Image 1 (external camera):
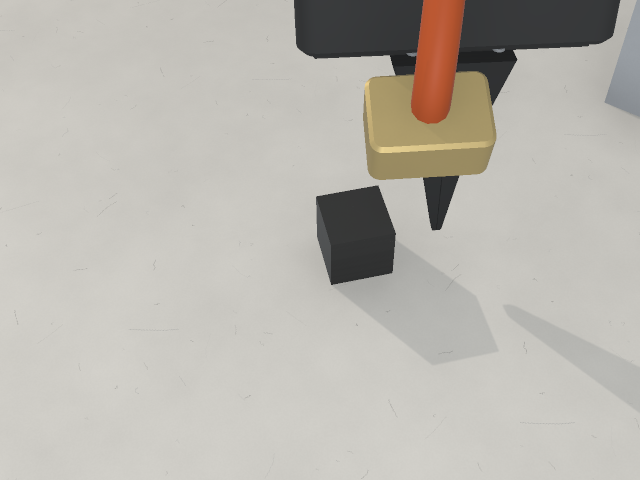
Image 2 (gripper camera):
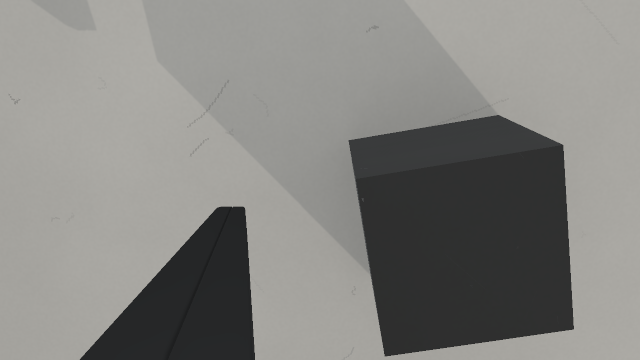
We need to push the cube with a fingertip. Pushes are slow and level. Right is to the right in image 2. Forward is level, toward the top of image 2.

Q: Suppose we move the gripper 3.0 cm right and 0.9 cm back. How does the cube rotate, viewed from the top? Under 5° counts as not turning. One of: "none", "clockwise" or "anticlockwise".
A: anticlockwise

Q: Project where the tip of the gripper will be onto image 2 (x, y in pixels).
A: (405, 268)

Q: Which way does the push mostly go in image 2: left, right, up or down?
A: right

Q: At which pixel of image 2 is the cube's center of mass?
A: (447, 223)

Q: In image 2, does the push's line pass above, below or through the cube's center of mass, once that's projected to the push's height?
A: Below it

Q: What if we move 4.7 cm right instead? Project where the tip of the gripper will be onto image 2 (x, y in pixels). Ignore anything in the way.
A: (507, 219)
